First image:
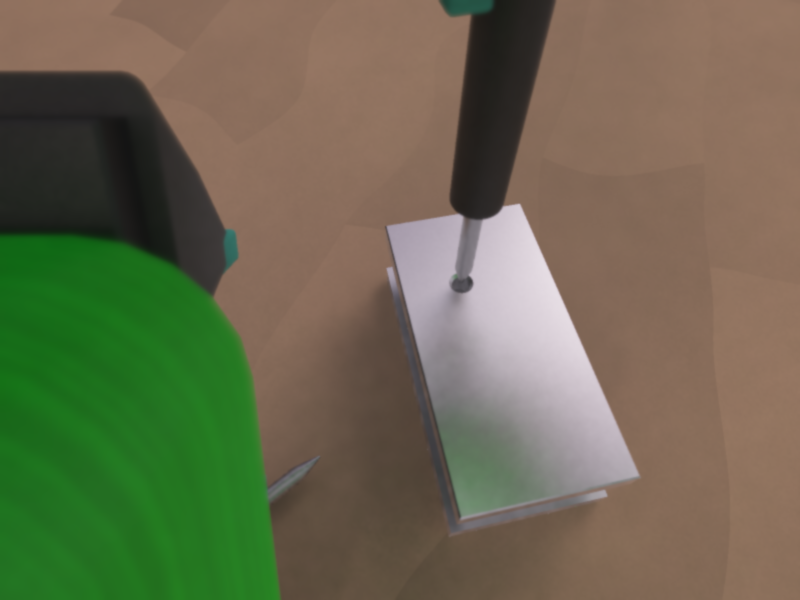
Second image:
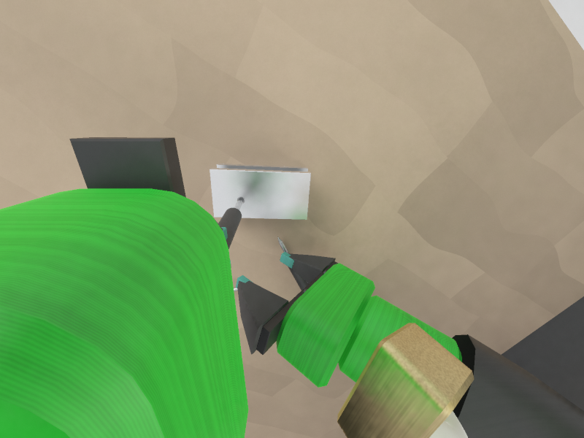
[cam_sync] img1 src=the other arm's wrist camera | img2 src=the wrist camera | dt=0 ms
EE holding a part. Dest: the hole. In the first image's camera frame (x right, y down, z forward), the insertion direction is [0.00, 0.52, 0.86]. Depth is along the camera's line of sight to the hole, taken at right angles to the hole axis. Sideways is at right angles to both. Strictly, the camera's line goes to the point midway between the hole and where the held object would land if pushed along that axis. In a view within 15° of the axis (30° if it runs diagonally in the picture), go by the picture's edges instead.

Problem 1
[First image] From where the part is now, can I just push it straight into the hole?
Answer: Yes. It's lined up and straight, so guide it straight in.
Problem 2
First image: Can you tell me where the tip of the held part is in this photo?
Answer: [461, 282]
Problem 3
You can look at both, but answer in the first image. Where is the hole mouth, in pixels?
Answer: [461, 282]
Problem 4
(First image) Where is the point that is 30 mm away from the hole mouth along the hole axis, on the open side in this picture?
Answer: [475, 206]
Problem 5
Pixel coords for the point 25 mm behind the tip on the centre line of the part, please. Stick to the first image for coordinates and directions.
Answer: [472, 221]
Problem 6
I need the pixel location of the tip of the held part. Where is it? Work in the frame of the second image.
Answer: [240, 200]
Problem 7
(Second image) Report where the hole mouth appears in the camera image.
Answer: [241, 200]
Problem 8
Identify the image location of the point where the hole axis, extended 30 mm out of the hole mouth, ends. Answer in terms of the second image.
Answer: [234, 213]
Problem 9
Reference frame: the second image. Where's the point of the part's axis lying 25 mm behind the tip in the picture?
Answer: [235, 211]
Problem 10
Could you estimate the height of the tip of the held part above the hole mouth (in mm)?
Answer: 0
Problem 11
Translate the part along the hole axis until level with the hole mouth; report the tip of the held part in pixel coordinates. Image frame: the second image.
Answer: [240, 200]
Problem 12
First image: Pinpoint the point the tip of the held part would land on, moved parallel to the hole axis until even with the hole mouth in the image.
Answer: [461, 282]
